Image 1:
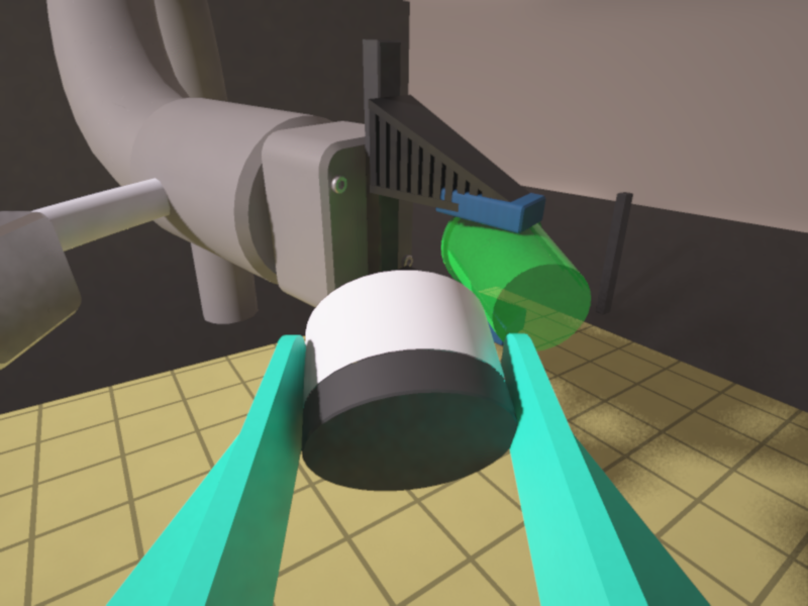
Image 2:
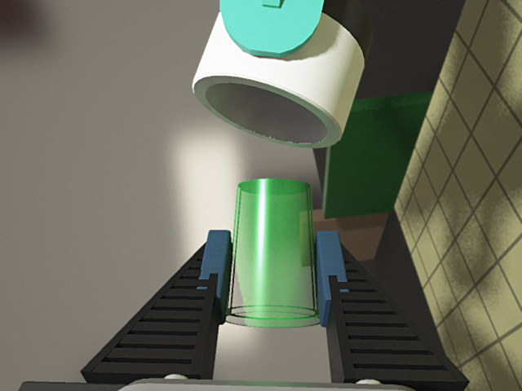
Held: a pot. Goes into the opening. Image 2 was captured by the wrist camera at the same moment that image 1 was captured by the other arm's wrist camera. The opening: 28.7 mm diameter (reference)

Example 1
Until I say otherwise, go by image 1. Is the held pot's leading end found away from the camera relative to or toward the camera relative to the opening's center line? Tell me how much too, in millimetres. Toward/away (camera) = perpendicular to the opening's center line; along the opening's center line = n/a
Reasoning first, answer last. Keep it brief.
Image 1: tip at [541, 310], opening at [397, 334]
Image 2: tip at [273, 186], opening at [265, 117]
Let g be the gap along the axis, d the offset away from image 1's camera, and s the offset to the right in image 1
s ≈ 30.2 mm
In image 1 it looks 1.2 mm out along the axis: 0.78 g - 0.61 d + 0.13 s = 1.2
In image 2 it looks 9.4 mm across the axis (right is positive): 0.98 d - 0.2 s = 9.4
Solving: g = 8.8 mm, d = 15.8 mm
So: Away, 15.8 mm
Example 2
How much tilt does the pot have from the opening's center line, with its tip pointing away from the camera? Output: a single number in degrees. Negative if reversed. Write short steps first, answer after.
Tip at [541, 310]
30 mm back along its center line: [500, 256]
If it were straight, that would be at [507, 226]
The difference has a component of 23.0 px away from the camera
At about 2.67 px/mm, that's 23.0 / 2.67 = 8.6 mm
Its rear end leans asin(8.6 / 30) = 17° that way, so its tip points toward the camera
So: -17
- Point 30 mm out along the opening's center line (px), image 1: [384, 236]
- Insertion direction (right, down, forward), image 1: [0.11, 0.73, -0.67]
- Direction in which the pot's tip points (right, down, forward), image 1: [0.12, 0.49, -0.86]
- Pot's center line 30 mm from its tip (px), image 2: [272, 285]
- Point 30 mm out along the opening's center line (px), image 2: [221, 243]
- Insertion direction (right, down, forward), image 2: [0.32, -0.94, 0.13]
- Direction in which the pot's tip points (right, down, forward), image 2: [0.02, -0.99, 0.15]
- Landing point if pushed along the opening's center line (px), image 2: [282, 160]
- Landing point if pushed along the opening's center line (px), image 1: [554, 340]
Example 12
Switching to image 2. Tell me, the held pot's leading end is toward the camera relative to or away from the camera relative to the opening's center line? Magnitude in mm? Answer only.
Away, 33.1 mm
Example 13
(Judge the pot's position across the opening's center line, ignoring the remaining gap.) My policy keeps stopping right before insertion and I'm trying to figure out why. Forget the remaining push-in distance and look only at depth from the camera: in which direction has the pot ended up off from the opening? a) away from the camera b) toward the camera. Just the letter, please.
a
